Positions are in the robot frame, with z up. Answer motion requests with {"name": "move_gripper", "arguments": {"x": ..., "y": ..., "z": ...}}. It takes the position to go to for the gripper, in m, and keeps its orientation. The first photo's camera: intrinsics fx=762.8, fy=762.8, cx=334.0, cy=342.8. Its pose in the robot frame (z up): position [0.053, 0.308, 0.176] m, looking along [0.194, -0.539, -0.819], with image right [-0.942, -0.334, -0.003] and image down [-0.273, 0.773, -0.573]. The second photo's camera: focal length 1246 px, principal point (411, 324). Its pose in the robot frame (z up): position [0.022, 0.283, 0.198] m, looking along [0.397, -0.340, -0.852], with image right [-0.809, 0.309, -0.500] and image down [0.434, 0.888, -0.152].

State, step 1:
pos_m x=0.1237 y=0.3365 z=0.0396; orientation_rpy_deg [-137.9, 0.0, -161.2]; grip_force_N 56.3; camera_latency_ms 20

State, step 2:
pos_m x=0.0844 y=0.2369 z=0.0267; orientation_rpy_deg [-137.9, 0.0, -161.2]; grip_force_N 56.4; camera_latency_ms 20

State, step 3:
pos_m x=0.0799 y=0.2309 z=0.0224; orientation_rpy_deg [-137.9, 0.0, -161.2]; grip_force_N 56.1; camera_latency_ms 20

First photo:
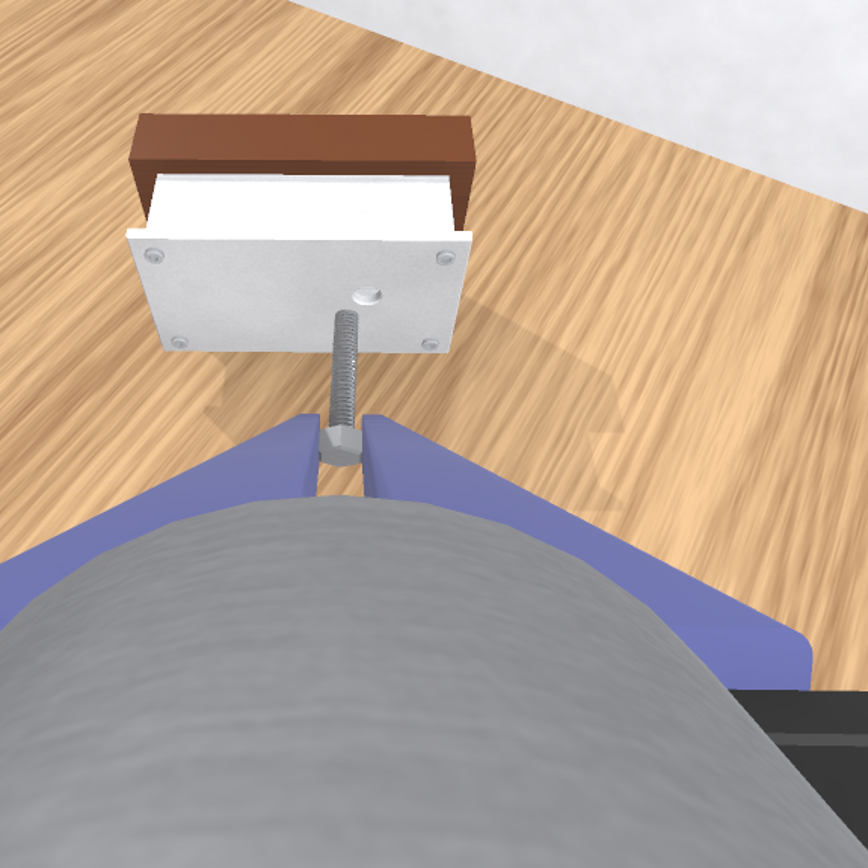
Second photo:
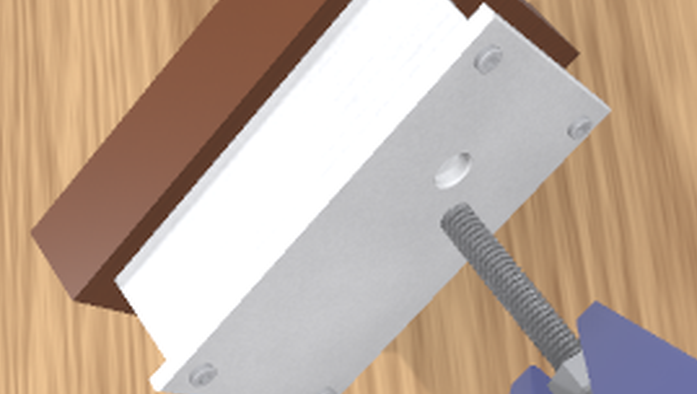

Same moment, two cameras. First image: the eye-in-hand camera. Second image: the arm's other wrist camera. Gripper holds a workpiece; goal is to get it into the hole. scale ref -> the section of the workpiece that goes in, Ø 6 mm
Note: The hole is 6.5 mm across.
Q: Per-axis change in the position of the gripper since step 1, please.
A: x=-0.0438 y=-0.1056 z=-0.0172
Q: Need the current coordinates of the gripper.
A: x=0.0799 y=0.2309 z=0.0224
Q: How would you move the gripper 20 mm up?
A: {"name": "move_gripper", "arguments": {"x": 0.0799, "y": 0.2309, "z": 0.0424}}
